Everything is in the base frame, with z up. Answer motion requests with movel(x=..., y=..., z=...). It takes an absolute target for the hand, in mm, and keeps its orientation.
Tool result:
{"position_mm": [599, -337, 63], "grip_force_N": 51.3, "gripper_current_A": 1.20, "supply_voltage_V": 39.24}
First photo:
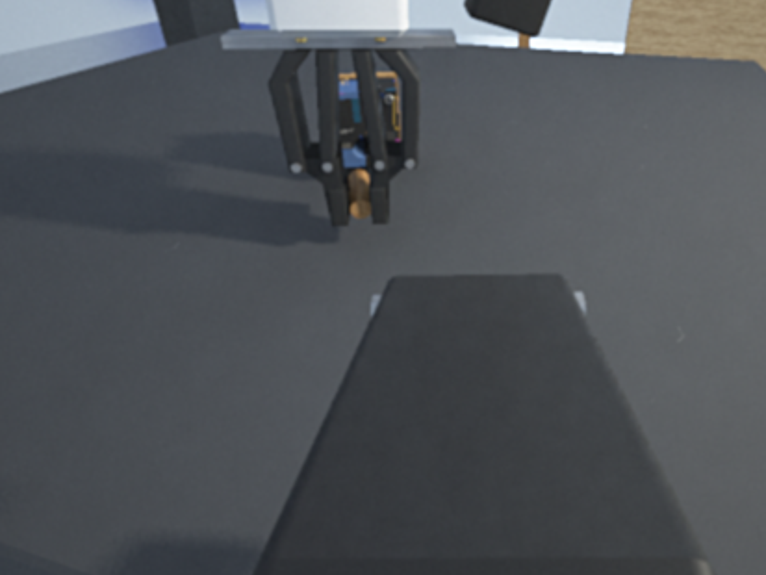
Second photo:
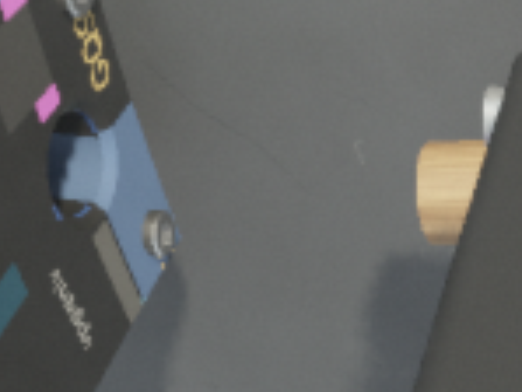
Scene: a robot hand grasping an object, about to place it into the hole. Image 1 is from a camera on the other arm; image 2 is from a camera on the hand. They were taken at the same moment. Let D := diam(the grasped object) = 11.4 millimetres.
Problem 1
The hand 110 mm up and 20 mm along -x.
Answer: movel(x=579, y=-337, z=173)
